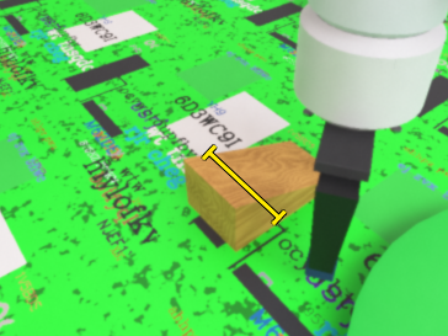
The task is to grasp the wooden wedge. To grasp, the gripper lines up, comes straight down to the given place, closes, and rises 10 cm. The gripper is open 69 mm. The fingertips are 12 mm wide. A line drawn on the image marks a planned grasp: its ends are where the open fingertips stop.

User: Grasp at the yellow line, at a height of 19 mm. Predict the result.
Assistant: It's held firmly, and lifts cleanly.
